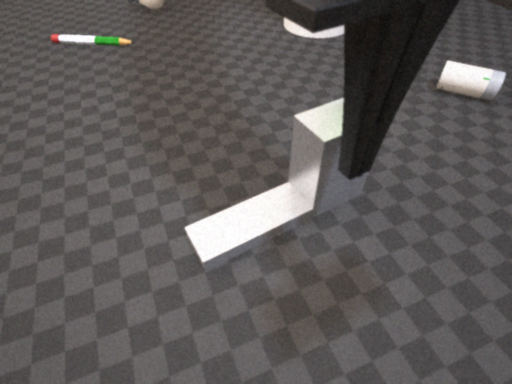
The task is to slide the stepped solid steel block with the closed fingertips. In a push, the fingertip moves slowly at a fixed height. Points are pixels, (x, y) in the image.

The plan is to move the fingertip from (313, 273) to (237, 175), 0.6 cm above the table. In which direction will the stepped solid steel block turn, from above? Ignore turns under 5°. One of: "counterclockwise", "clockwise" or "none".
clockwise
